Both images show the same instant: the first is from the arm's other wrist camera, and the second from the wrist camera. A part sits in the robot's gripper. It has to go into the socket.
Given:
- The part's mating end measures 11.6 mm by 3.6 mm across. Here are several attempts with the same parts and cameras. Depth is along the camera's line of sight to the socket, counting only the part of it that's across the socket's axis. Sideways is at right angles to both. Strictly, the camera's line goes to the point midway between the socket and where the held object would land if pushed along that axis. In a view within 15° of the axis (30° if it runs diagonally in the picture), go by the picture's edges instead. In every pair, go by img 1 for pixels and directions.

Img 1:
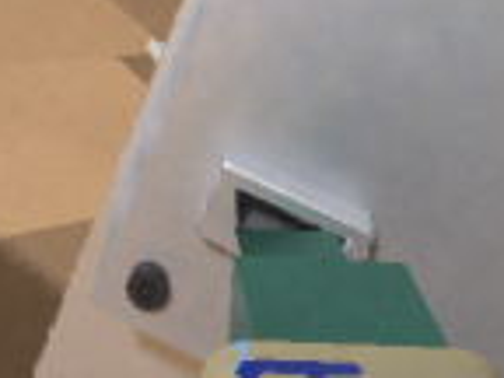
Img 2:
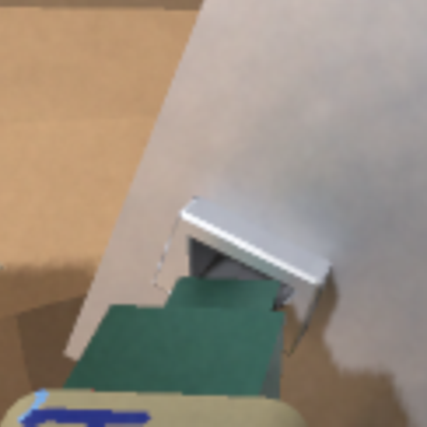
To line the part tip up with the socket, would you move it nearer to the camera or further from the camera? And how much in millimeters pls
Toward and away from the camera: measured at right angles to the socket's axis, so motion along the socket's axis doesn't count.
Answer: Nearer, 0.5 mm

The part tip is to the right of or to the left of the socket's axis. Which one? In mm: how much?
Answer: Left, 0.2 mm

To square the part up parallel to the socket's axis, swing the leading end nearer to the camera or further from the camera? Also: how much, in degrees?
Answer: 0 degrees

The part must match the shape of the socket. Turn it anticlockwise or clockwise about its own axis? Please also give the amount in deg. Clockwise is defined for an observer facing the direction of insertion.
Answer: Clockwise, 18 degrees
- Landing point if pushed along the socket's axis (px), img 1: (282, 239)

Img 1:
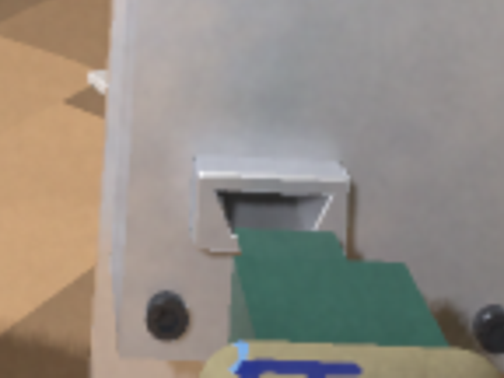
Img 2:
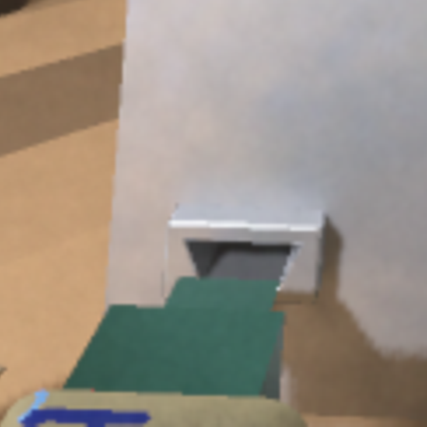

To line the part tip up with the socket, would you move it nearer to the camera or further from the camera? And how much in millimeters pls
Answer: 0.0 mm

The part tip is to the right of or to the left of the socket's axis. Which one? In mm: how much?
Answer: 0.0 mm

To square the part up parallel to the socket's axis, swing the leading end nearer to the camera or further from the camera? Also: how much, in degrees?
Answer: 0 degrees

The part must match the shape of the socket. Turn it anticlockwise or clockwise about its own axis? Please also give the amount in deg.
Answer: 0 degrees
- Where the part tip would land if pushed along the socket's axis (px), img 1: (272, 215)

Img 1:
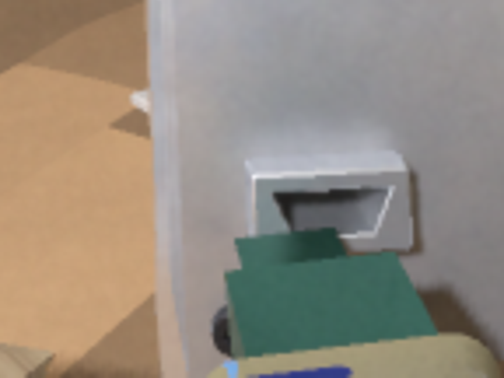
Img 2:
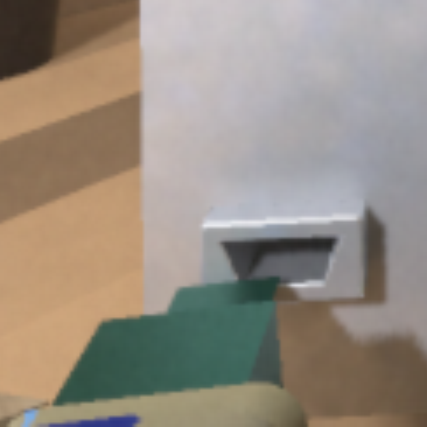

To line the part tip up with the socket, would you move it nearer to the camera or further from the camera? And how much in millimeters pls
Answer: Nearer, 1.1 mm

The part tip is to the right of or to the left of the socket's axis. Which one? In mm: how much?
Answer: Left, 6.5 mm

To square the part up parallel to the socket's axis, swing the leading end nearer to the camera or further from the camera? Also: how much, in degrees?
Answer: Further, 1 degree

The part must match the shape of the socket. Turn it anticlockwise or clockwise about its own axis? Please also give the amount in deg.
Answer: Clockwise, 3 degrees
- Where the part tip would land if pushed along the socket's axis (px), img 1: (285, 247)

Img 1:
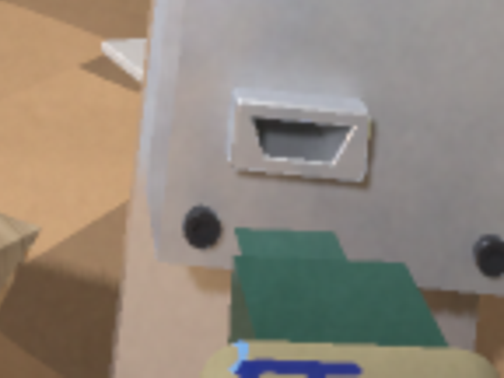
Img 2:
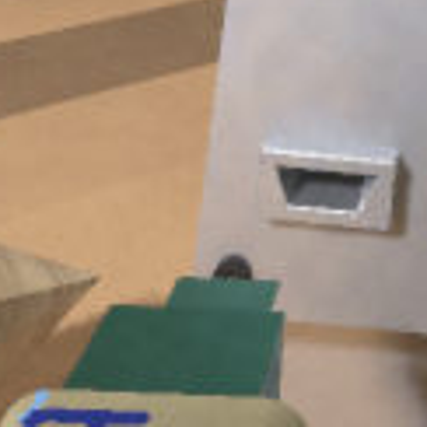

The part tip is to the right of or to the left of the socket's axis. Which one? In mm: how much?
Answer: Left, 6.9 mm

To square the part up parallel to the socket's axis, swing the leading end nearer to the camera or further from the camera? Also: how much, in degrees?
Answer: 0 degrees

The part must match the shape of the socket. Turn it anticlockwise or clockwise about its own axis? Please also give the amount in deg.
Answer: Clockwise, 3 degrees
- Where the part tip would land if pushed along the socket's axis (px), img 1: (247, 145)

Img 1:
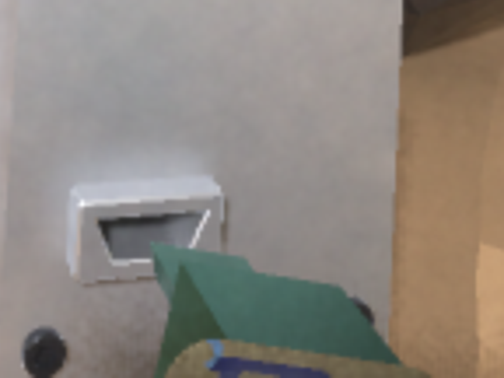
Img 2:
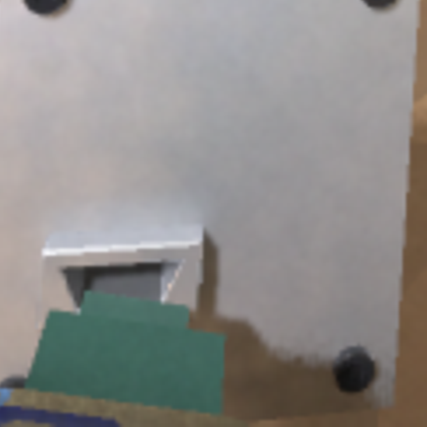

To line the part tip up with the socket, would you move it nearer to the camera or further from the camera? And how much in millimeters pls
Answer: 0.0 mm

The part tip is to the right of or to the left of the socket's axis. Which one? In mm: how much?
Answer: Right, 2.4 mm

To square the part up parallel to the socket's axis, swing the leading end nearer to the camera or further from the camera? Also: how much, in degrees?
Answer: Nearer, 3 degrees

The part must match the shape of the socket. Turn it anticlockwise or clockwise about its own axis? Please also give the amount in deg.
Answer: Anticlockwise, 12 degrees
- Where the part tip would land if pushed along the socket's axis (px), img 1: (167, 224)

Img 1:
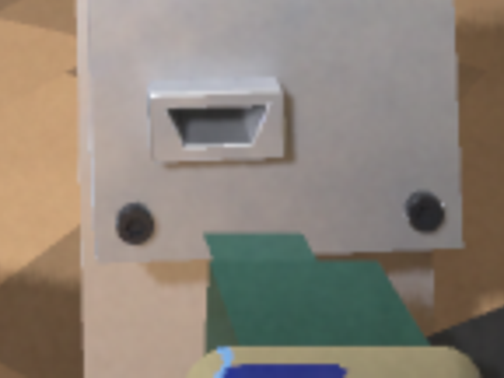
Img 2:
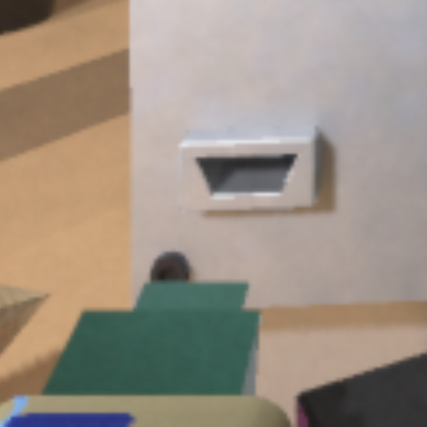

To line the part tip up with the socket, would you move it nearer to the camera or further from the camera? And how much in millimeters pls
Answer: Nearer, 1.7 mm

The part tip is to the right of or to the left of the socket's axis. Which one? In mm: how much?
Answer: Left, 0.6 mm

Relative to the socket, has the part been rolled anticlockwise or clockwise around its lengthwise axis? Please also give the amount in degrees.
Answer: Clockwise, 5 degrees
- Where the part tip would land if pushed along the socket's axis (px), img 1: (218, 140)
